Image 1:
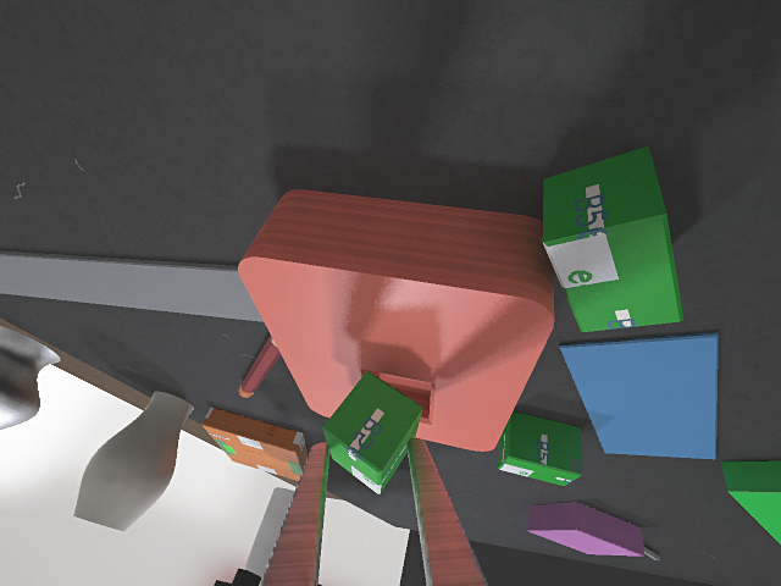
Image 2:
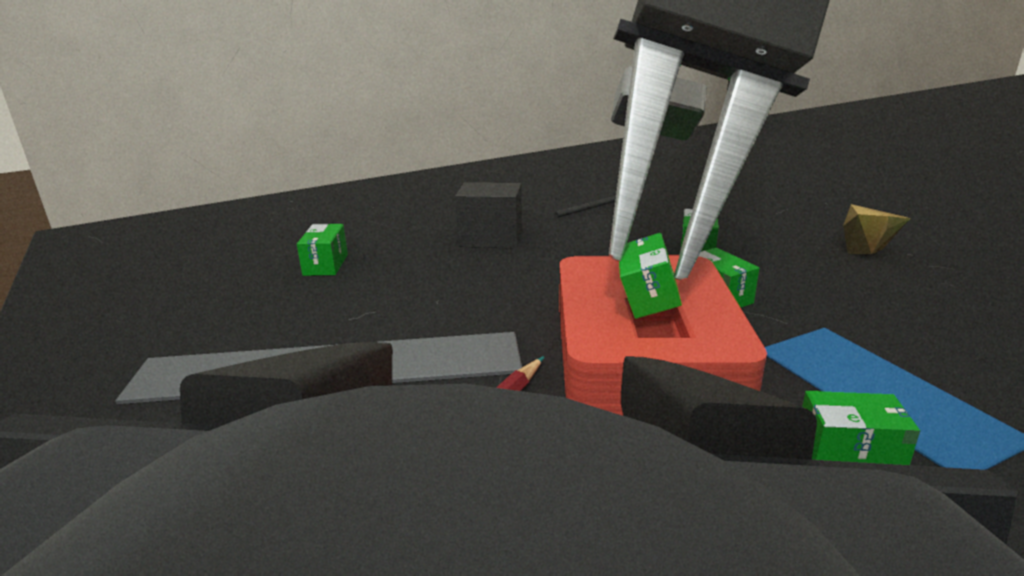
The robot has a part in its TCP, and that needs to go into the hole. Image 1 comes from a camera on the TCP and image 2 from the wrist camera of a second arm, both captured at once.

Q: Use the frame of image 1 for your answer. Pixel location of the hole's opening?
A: (399, 399)

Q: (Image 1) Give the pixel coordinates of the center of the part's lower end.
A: (393, 406)

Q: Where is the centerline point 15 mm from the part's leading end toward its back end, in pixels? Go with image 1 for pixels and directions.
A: (367, 443)

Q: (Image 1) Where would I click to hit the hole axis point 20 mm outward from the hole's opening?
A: (385, 453)

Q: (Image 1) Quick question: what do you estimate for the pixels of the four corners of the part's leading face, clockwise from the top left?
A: (370, 371), (421, 405), (414, 436), (371, 407)

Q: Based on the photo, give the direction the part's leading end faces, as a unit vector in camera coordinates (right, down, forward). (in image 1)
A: [0.57, -0.65, 0.50]

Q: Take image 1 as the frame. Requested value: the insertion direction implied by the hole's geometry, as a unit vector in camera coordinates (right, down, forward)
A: [0.24, -0.77, 0.60]

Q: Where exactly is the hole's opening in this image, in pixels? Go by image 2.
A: (658, 316)

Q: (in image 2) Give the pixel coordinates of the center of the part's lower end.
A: (655, 296)

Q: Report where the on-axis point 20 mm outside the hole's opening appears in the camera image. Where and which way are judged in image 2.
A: (661, 277)

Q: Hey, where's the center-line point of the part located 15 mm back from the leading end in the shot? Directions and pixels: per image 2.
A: (646, 268)

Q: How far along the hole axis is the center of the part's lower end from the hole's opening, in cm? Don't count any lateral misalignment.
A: 0.6 cm

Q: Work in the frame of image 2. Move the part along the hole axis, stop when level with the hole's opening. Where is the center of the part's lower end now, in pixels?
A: (654, 308)

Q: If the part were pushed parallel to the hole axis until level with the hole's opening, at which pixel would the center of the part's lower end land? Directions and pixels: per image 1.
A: (397, 389)

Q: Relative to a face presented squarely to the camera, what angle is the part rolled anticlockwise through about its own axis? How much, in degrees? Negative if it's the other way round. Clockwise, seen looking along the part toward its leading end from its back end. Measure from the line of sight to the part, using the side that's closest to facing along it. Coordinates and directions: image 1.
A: 10

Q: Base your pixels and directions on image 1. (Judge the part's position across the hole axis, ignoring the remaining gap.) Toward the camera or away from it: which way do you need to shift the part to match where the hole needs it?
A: Away

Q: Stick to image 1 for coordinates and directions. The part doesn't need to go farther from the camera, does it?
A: Yes, it does.

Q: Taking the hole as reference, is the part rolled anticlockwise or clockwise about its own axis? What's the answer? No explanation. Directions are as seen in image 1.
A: Clockwise

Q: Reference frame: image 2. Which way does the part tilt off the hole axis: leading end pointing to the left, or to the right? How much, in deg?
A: 20° right

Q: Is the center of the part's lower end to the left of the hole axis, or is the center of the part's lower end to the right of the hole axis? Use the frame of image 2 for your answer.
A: Left

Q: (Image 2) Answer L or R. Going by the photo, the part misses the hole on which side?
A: L
